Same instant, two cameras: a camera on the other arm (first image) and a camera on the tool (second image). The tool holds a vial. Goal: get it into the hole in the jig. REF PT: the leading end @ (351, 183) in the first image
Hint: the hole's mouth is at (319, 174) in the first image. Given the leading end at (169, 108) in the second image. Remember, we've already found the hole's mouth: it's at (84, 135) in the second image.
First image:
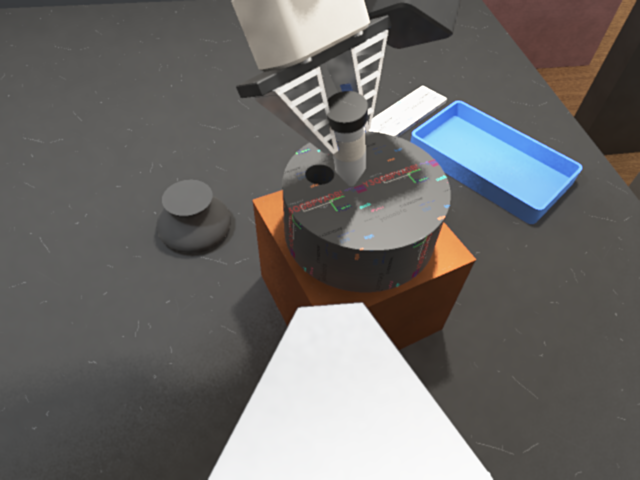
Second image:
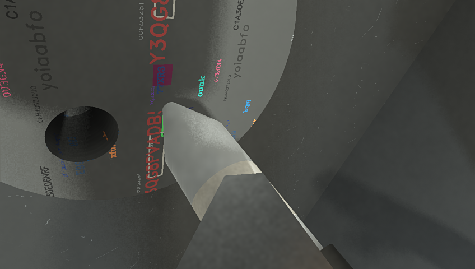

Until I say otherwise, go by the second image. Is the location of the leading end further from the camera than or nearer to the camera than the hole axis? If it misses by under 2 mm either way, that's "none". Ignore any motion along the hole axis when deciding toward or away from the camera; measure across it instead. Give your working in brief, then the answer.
The second image: leading end at (169, 108), hole at (84, 135)
The first image: leading end at (351, 183), hole at (319, 174)
Let g be the gap along the axis, d the offset away from the second image's camera, and s the offset to the right in the second image
s ≈ 23.9 mm
In the second image it looks -0.8 mm out along the axis: 0.57 g + 0.8 d - 0.19 s = -0.8
In the first image it looks -4.5 mm out along the axis: 0.73 g - 0.54 d - 0.42 s = -4.5
Solving: g = 7.2 mm, d = -0.5 mm
Final answer: none
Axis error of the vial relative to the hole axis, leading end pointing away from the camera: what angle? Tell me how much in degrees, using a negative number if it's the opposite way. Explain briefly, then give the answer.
Leading end at (169, 108)
20 mm back along its center line: (204, 156)
If it were straight, that would be at (201, 147)
The difference has a component of 10.6 px further from the camera
At about 2.78 px/mm, that's 10.6 / 2.78 = 3.8 mm
Its tail end leans asin(3.8 / 20) = 11° that way, so its leading end points nearer to the camera
Final answer: -11
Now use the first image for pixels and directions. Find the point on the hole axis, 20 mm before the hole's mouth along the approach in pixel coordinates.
(320, 149)
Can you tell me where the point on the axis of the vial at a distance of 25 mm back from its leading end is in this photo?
(349, 155)
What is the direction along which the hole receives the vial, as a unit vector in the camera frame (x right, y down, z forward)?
[-0.03, 0.62, 0.78]
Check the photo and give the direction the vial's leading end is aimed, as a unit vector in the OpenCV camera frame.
[0.10, 0.51, 0.86]
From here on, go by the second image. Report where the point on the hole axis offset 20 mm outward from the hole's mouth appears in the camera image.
(101, 181)
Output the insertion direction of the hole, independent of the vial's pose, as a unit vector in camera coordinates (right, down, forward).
[-0.55, -0.54, 0.64]
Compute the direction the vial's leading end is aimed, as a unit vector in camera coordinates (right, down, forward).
[-0.56, -0.66, 0.50]
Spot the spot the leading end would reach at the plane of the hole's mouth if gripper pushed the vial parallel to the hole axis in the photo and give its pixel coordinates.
(160, 96)
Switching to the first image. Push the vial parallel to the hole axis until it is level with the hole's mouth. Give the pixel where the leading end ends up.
(350, 191)
